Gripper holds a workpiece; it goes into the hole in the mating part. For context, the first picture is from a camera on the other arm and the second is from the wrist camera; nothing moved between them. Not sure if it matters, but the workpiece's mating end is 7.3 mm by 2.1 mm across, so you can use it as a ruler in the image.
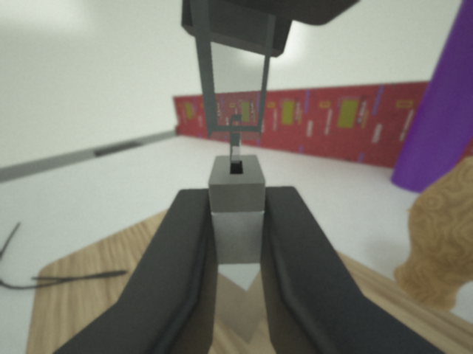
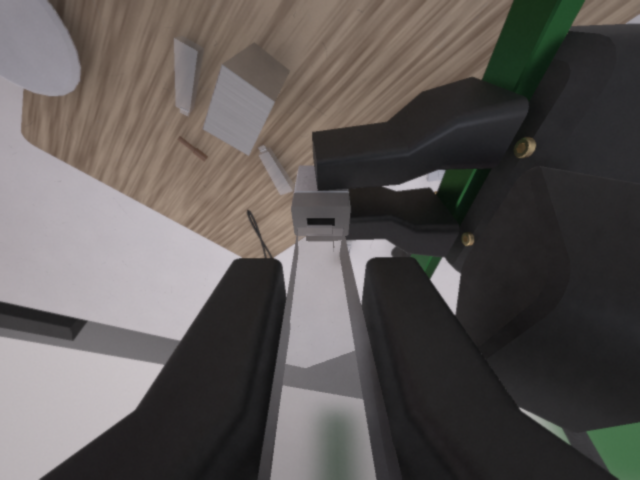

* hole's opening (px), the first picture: x=236, y=166
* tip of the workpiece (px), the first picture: x=235, y=156
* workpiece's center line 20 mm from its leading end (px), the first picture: x=236, y=49
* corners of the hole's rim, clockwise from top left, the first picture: x=230, y=160, x=242, y=160, x=243, y=174, x=229, y=174
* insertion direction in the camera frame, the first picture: [0.03, 0.89, 0.45]
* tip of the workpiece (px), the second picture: x=319, y=227
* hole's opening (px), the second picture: x=320, y=222
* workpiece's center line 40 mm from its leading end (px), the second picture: x=324, y=389
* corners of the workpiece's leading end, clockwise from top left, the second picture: x=306, y=224, x=332, y=225, x=331, y=230, x=306, y=230
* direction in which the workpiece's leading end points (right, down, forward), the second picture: [-0.02, -0.69, 0.72]
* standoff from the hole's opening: 0.2 cm
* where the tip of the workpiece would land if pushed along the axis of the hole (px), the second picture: x=319, y=222
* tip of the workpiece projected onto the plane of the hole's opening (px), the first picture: x=236, y=166

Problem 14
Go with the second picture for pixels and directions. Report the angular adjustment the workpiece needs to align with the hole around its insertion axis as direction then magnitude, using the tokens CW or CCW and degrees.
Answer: CCW 4

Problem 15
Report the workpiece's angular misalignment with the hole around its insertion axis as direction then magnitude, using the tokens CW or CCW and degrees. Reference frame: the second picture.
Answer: CW 4

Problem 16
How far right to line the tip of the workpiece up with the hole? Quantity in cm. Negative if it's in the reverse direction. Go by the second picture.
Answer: 0.0

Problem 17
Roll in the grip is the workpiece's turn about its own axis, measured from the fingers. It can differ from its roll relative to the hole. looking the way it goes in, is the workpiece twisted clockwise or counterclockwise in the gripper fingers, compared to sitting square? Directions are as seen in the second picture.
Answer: clockwise

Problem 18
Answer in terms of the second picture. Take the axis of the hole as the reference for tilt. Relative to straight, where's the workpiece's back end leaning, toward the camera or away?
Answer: It's leaning toward the camera.

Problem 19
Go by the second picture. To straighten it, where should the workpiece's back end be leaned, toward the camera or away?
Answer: It should be leaned away from the camera.

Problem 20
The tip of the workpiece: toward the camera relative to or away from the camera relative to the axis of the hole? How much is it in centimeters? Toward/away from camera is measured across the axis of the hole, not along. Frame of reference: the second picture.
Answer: 0.0 cm

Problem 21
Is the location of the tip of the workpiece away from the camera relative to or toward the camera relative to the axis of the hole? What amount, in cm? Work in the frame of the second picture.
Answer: 0.0 cm

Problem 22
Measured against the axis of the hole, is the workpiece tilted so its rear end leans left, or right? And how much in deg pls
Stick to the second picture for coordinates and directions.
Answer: right, 3°

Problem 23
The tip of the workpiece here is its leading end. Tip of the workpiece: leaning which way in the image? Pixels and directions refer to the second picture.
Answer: Left

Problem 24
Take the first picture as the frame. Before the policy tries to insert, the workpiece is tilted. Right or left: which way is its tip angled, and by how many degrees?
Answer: Left, 2 degrees
